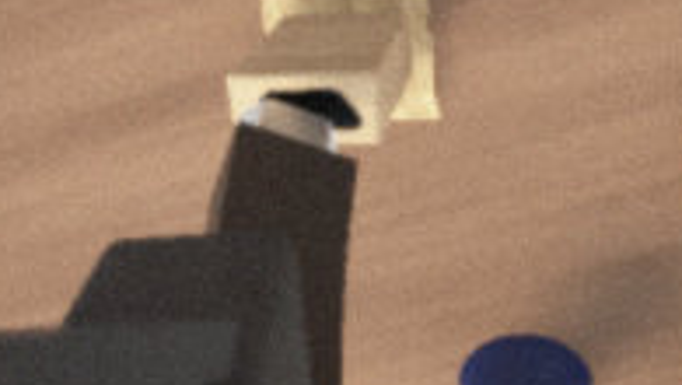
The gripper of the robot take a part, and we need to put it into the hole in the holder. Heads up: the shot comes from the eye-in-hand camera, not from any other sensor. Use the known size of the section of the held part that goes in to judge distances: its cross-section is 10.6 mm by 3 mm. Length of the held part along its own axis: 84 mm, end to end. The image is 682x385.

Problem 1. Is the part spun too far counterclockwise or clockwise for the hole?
Clockwise
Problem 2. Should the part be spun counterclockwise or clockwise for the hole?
Counterclockwise
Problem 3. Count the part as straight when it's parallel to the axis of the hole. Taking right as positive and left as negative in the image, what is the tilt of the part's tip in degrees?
-11°
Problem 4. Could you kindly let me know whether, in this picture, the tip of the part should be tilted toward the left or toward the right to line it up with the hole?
The tip should be tilted toward the right.
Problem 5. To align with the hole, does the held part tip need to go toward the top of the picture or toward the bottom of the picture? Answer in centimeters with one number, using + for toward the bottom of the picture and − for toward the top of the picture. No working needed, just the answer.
0.00
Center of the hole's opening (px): [303, 110]
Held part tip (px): [293, 121]
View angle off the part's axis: 18 degrees
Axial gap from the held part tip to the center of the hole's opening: 0.35 cm
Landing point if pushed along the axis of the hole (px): [301, 110]
